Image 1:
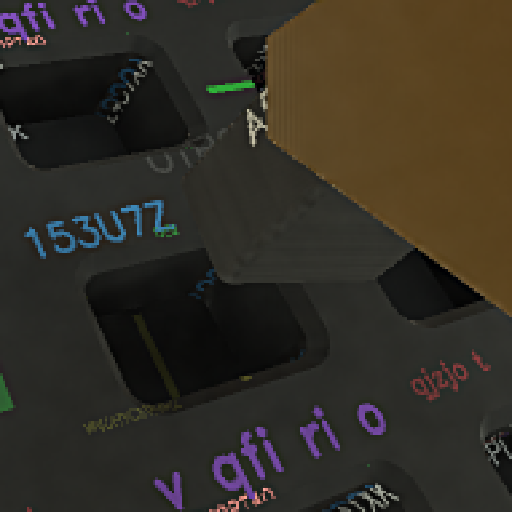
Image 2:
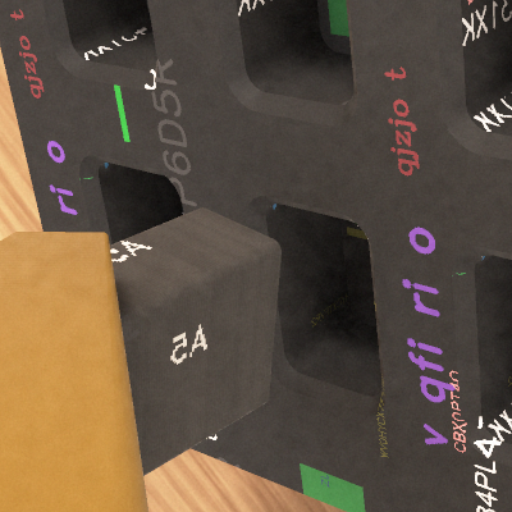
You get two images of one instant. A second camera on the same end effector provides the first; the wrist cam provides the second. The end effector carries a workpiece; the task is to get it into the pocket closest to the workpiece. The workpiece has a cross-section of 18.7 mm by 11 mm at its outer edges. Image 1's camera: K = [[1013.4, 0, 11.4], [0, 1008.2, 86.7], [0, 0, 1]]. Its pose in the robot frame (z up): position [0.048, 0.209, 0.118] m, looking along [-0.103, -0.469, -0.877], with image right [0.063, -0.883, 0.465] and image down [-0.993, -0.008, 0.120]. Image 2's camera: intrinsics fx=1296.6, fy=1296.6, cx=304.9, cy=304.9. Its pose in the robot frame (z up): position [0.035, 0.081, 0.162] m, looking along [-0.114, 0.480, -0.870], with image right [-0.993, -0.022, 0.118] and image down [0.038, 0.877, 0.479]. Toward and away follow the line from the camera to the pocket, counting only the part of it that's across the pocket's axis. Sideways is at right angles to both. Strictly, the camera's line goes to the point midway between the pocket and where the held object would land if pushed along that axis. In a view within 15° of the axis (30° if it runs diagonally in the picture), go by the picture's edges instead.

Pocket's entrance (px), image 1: [205, 309]
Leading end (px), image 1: [278, 230]
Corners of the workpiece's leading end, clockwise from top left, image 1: [176, 178], [329, 183], [378, 281], [219, 285]
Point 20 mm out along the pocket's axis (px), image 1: [311, 199]
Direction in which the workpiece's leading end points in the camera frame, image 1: [-0.39, 0.63, 0.67]
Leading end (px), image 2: [234, 306]
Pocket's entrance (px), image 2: [315, 308]
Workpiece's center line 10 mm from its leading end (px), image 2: [164, 342]
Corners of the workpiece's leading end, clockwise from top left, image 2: [198, 203], [283, 242], [269, 406], [190, 363]
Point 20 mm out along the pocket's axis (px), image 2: [187, 401]
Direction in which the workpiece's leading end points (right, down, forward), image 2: [0.63, -0.34, 0.70]
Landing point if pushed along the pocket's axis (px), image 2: [294, 265]
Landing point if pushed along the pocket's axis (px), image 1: [231, 279]
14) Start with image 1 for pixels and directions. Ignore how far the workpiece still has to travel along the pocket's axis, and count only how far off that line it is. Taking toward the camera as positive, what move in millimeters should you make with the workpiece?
5 mm
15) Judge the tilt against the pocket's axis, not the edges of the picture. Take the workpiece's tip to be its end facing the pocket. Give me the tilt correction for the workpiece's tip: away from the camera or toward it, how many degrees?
Away from the camera, 7°
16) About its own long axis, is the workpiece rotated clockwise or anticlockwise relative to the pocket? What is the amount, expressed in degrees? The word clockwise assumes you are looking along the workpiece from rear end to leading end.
9° clockwise
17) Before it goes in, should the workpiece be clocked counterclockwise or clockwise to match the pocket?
counterclockwise
